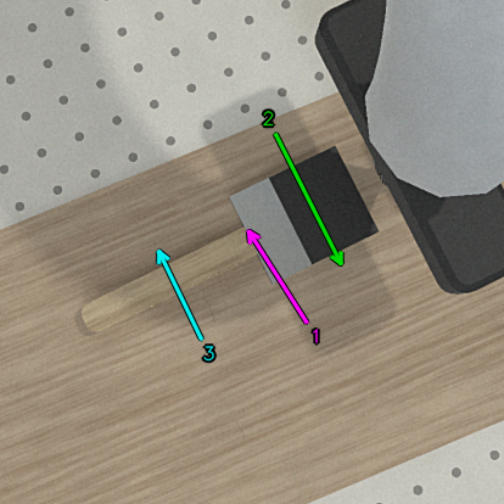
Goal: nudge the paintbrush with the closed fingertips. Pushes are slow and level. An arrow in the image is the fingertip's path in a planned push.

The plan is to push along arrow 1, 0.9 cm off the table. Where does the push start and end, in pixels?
From (306, 322) to (249, 231)

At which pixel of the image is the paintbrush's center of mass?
(255, 238)

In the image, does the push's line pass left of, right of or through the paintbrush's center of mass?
Through it

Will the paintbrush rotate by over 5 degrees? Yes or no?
No
